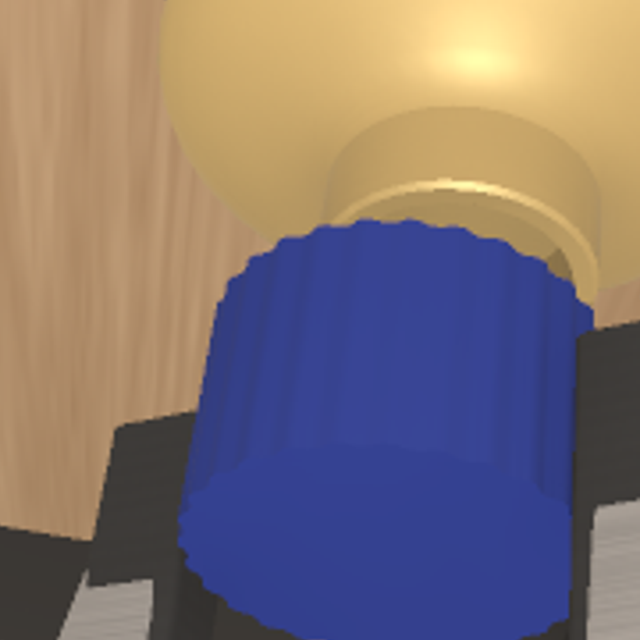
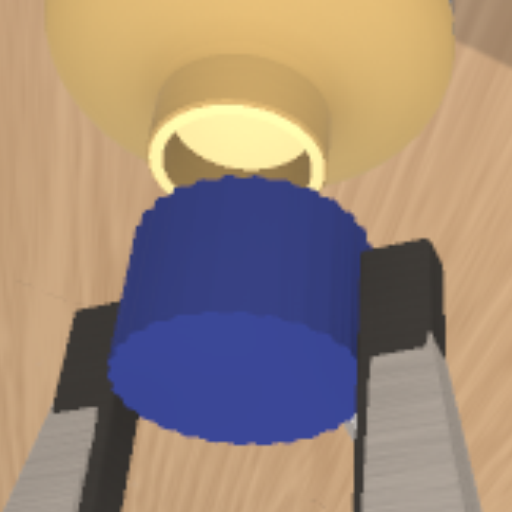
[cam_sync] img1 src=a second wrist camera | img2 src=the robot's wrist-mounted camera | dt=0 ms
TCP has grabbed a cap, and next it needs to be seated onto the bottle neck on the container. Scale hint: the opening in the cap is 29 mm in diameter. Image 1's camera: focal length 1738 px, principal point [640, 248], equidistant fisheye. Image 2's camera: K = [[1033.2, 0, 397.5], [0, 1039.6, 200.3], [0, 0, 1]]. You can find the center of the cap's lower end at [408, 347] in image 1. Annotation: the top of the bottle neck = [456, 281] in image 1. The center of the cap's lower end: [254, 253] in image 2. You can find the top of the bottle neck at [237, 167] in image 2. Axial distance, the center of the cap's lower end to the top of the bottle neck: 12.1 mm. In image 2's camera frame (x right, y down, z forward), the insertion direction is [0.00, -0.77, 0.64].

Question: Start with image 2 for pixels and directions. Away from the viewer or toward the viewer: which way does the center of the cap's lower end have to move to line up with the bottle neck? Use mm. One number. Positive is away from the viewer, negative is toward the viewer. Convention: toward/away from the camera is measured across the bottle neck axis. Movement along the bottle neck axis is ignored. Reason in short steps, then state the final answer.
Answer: Image 2: leading end at [254, 253], bottle neck at [237, 167]
Image 1: leading end at [408, 347], bottle neck at [456, 281]
Let g be the gap along the axis, d the offset away from image 2's camera, and s the offset to the right in image 2
s ≈ 4.1 mm
In image 2 it looks 12.2 mm out along the axis: 0.75 g + 0.66 d - 0.01 s = 12.2
In image 1 it looks 6.2 mm out along the axis: 0.78 g - 0.63 d - 0.03 s = 6.2
Solving: g = 12.0 mm, d = 4.9 mm
So: -4.9
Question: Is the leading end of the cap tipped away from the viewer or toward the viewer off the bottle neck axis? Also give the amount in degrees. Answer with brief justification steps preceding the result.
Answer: If it were straight, the cap would be seen about 53° from end-on
It's seen about 53° from end-on
Its back end leans 53 - 53 = 0°
So: 0 degrees
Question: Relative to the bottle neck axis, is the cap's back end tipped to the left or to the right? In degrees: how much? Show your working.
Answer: Leading end at [254, 253]
20 mm back along its center line: [241, 373]
If it were straight, that would be at [241, 373]
The difference has a component of 0.1 px to the right
At about 7.5 px/mm, that's 0.1 / 7.5 = 0.0 mm
Its back end leans asin(0.0 / 20) = 0° that way
So: 0 degrees
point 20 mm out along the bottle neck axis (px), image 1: [442, 456]
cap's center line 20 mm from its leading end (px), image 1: [389, 542]
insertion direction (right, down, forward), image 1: [0.00, -0.76, 0.65]
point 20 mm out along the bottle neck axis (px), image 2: [223, 275]
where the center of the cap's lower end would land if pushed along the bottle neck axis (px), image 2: [261, 191]
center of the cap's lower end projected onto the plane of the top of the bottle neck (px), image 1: [418, 243]
